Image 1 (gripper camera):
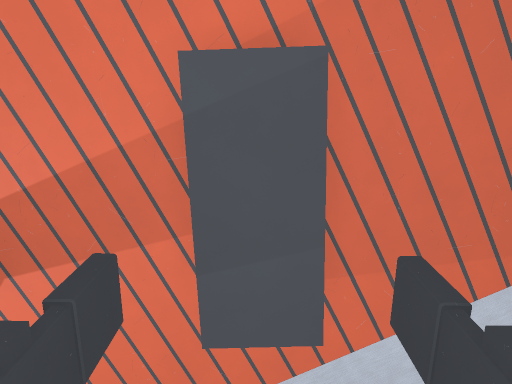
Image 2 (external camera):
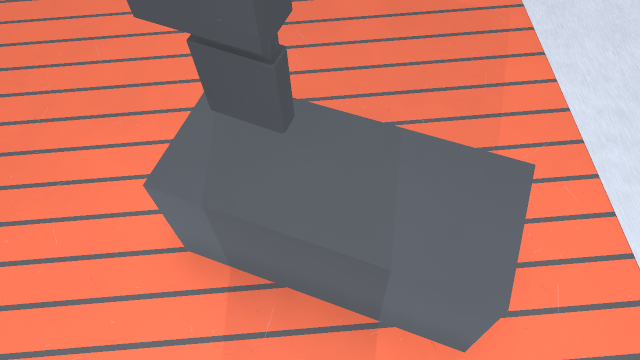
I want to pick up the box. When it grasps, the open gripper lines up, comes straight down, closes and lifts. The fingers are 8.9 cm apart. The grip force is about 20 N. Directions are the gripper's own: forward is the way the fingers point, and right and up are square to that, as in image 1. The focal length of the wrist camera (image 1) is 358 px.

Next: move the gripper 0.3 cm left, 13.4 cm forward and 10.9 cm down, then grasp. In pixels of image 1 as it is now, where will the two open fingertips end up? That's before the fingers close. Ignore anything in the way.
(195, 326) and (311, 327)

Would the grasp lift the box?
No.
